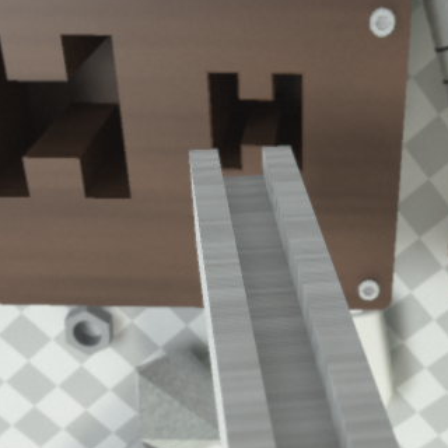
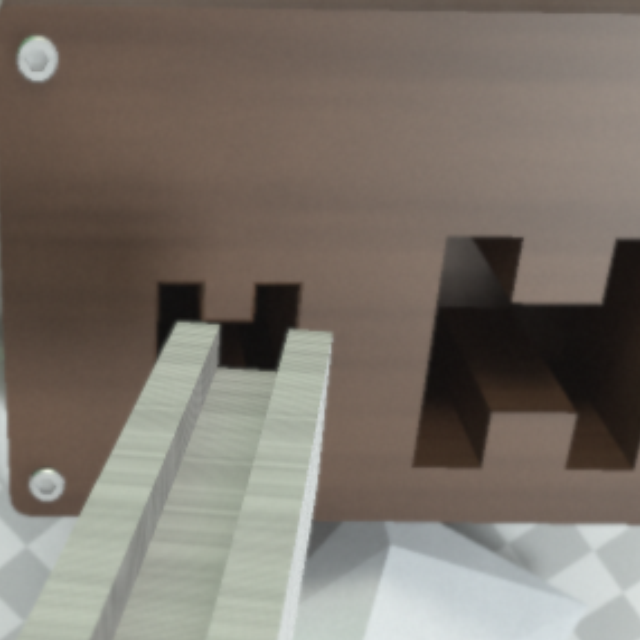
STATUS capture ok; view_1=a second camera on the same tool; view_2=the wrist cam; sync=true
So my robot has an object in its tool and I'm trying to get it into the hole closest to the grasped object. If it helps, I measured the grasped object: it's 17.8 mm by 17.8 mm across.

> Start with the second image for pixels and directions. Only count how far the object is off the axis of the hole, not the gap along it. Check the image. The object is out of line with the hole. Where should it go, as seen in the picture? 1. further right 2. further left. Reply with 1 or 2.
2
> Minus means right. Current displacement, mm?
-2 mm
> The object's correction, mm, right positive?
-2 mm
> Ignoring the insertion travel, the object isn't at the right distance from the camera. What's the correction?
Move it farther from the camera.
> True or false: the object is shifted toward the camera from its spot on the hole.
True
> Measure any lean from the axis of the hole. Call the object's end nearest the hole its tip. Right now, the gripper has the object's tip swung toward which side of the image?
Right
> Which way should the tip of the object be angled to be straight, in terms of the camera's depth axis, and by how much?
Toward the camera, 5°
